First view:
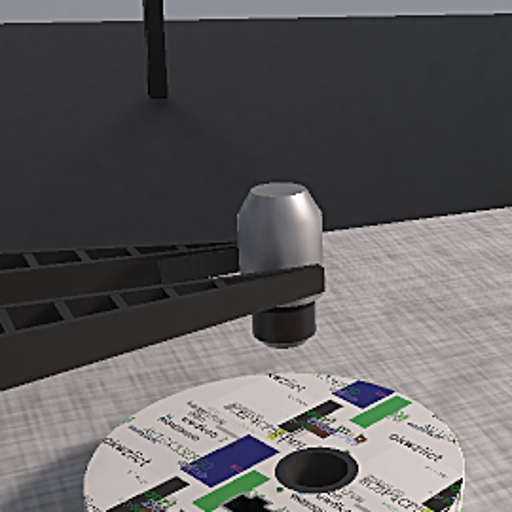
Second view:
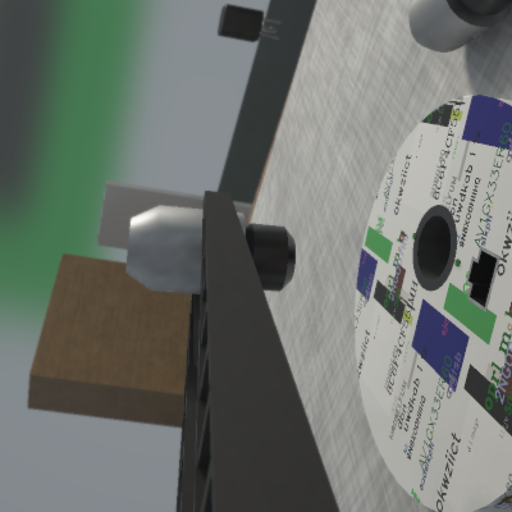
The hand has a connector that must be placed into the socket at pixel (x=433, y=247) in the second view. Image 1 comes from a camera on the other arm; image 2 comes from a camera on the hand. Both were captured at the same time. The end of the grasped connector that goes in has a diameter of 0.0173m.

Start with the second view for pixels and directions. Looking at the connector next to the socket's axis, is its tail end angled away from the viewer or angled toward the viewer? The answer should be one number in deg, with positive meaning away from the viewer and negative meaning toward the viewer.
3
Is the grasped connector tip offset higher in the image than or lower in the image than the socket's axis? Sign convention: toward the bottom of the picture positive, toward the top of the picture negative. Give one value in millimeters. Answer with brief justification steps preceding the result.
Tip at (290, 259), socket at (433, 247)
Gap along the axis ≈ 40.2 mm
Pushed straight in, it lands at (432, 281)
Its miss has a component of 33.9 px toward the bottom of the picture
Scale that way ≈ 3.65 px/mm
Offset = 33.9 / 3.65 = 9.3 mm
Final answer: 9.3
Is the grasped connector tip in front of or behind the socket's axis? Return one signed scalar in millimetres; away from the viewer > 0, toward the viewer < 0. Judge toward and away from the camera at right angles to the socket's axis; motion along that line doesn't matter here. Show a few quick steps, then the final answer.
The second view: tip at (290, 259), socket at (433, 247)
The first view: tip at (285, 340), socket at (316, 469)
Let g be the gap along the axis, d the offset away from the second view's camera, and s the offset downward in the second view
s ≈ 9.3 mm
In the second view it looks 34.7 mm out along the axis: 0.89 g + 0.46 d - 0.01 s = 34.7
In the first view it looks -8.6 mm across the axis (right is positive): 0.55 d - 0.83 s = -8.6
Solving: g = 39.9 mm, d = -1.6 mm
Final answer: -1.6
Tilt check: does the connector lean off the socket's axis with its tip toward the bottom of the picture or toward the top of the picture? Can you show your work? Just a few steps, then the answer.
Tip at (290, 259)
30 mm back along its center line: (178, 249)
If it were straight, that would be at (179, 242)
The difference has a component of 7.5 px toward the bottom of the picture
At about 3.83 px/mm, that's 7.5 / 3.83 = 2.0 mm
Its tail end leans asin(2.0 / 30) = 4° that way, so its tip points toward the top of the picture
Final answer: Up
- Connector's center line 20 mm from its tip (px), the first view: (282, 272)
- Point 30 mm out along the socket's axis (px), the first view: (316, 378)
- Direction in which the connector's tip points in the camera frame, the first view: [-0.02, 0.95, 0.31]
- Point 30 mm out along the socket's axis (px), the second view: (329, 230)
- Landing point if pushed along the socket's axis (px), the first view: (286, 463)
